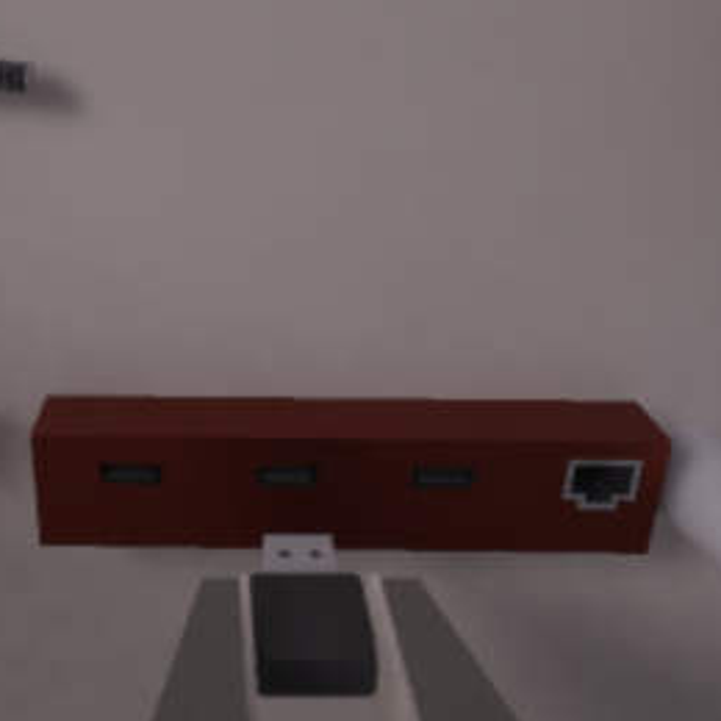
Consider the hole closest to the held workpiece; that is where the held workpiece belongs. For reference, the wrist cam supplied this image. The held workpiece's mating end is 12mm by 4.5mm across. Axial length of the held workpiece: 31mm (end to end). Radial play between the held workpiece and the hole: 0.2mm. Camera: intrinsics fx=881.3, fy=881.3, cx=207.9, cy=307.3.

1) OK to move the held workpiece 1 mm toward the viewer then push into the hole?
Yes. It's already straight, so go ahead.
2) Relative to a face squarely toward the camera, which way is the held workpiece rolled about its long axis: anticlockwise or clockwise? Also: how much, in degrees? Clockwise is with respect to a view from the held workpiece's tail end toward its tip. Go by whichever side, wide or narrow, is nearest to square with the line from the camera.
9.2° clockwise
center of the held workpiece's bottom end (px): [296, 544]
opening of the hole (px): [287, 476]
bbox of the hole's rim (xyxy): [255, 465, 318, 486]
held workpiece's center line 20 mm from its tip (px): [308, 623]
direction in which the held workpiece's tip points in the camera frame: [0.00, -0.37, 0.93]
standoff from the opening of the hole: 21 mm
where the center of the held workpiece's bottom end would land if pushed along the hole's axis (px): [289, 479]
